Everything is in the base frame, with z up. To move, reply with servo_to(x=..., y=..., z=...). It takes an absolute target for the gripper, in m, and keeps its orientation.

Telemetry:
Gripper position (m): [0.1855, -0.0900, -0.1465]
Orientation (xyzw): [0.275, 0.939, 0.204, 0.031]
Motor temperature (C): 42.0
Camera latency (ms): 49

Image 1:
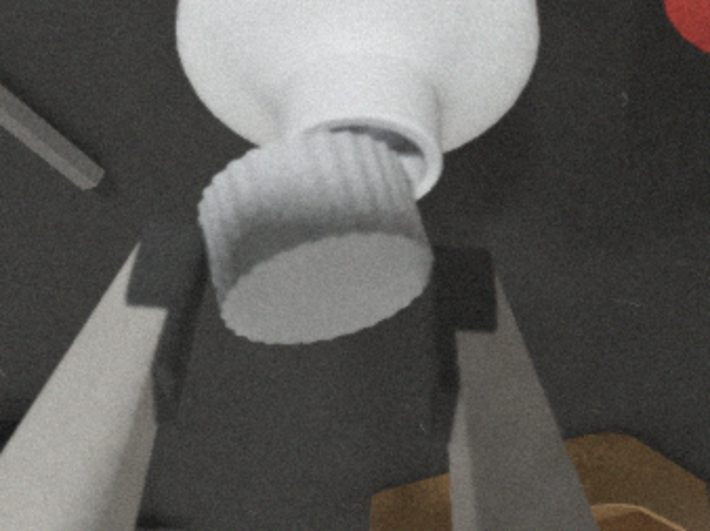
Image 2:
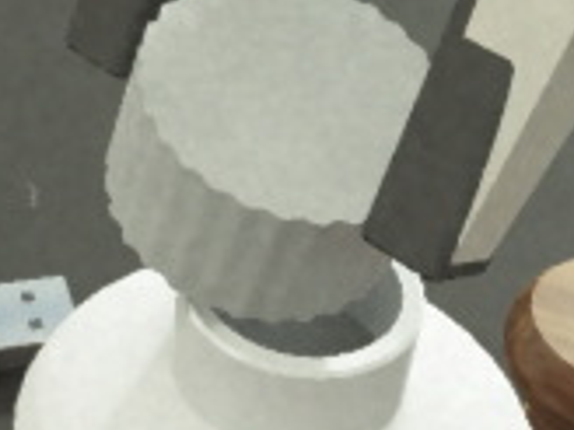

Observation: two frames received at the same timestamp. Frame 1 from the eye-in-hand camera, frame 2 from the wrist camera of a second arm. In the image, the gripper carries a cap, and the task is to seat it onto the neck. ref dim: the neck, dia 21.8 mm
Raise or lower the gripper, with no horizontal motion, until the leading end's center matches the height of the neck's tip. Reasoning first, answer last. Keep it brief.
Now at [0.1855, -0.0900, -0.1465]
Move by [0.0000, 0.0000, -0.0052]
x: 0.1855 + 0.0000 = 0.1855
y: -0.0900 + 0.0000 = -0.0900
z: -0.1465 - 0.0052 = -0.1517
=> servo_to(x=0.1855, y=-0.0900, z=-0.1517)
